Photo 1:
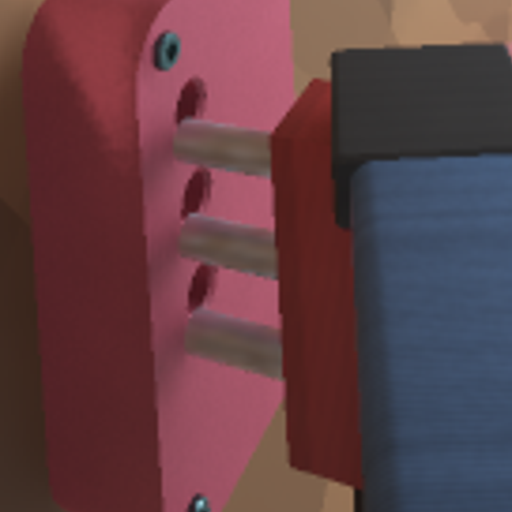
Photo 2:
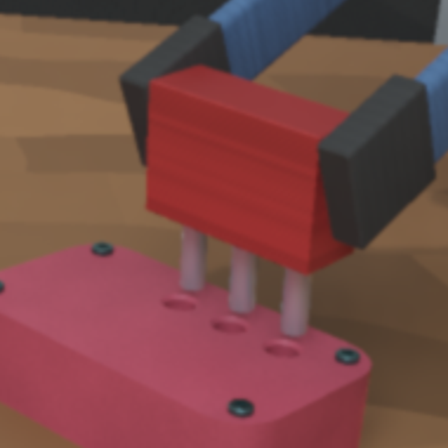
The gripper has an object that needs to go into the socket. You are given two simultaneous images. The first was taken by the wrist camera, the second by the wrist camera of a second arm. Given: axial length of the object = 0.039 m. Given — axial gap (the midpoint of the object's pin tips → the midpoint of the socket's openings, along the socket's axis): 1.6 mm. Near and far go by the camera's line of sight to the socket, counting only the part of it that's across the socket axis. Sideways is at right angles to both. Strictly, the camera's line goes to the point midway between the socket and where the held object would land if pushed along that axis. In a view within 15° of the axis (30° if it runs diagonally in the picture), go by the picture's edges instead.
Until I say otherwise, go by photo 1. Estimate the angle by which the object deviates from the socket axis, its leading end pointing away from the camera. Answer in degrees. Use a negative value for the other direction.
-3
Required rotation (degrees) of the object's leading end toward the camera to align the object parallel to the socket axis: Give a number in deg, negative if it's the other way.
-3
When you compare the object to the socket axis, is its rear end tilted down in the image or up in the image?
up
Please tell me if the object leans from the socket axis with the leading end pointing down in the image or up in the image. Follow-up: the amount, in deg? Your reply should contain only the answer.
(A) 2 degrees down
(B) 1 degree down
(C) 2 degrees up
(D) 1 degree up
A
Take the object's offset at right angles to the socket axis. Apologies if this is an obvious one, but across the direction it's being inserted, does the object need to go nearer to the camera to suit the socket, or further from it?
further
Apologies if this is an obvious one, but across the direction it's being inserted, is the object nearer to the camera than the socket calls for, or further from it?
nearer
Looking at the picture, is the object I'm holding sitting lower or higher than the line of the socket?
lower
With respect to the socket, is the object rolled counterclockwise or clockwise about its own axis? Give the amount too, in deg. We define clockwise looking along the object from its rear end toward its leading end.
0 degrees
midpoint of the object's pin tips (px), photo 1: (188, 235)
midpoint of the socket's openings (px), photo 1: (197, 197)
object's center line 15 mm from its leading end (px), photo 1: (301, 260)
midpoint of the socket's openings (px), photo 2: (230, 324)
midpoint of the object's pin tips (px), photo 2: (241, 306)
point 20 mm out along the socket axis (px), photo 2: (241, 220)
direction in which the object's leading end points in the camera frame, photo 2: [-0.03, 0.88, 0.47]
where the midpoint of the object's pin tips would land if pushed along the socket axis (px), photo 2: (240, 314)
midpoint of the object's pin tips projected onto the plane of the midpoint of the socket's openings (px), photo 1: (177, 232)
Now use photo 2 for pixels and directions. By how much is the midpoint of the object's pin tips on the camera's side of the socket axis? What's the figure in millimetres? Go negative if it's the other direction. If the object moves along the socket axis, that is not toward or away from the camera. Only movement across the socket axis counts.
-5
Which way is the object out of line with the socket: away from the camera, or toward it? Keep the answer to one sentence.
It is out of line away from the camera.
